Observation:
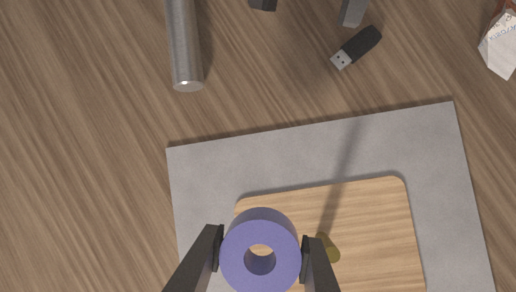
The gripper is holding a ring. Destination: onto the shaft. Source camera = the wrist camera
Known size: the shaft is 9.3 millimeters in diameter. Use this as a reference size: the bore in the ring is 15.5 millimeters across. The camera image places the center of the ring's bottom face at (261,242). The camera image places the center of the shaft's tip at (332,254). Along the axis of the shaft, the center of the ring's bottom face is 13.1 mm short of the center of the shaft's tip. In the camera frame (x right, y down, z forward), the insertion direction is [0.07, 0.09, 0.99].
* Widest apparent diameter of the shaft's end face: 17 px
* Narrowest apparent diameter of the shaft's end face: 16 px
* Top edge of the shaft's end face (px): (332,246)
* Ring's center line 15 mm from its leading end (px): (260,255)
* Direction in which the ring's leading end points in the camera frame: [0.06, -0.10, 0.99]
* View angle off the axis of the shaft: 17°
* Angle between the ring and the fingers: 13°
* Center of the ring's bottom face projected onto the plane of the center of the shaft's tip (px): (263,236)
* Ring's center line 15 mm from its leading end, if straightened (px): (260,249)
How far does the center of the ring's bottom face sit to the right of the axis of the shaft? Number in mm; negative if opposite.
-39
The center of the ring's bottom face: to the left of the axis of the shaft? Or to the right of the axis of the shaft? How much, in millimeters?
Left, 39 mm
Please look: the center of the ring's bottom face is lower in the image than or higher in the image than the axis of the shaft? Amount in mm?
Higher, 9 mm
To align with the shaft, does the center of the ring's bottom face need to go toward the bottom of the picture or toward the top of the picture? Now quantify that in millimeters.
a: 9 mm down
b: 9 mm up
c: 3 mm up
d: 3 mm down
a
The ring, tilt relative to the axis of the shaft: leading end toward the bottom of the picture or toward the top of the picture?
Up
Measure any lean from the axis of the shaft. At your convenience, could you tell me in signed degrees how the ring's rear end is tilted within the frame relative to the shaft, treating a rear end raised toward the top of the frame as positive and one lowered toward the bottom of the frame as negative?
-11°
